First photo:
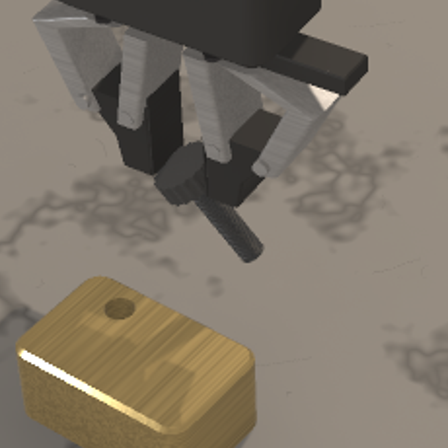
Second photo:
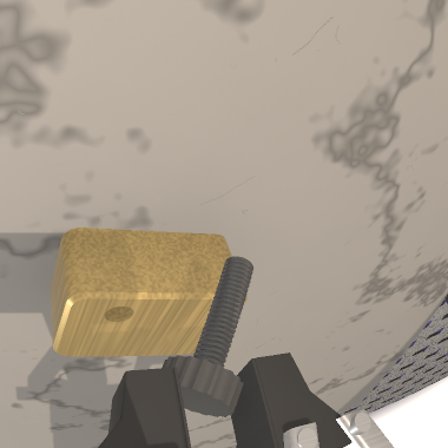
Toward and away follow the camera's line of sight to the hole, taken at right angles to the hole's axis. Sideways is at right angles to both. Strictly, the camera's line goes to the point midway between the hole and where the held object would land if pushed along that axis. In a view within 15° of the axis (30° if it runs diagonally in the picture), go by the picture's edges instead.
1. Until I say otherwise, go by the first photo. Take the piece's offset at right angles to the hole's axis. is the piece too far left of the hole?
no
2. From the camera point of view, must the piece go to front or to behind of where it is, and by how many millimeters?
To front, 12 mm
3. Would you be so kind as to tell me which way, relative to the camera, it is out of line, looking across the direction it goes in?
Away from the camera
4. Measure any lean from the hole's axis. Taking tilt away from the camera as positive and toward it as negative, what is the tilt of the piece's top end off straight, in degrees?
+7°
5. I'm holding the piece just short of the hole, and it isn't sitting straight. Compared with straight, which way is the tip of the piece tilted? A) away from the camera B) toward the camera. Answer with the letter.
B
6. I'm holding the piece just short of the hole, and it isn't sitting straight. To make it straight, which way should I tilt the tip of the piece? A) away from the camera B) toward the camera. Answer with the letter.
A
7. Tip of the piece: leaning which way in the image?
Right
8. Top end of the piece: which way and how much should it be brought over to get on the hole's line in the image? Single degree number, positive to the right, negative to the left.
31°
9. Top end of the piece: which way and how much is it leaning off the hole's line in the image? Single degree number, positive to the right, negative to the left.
-31°
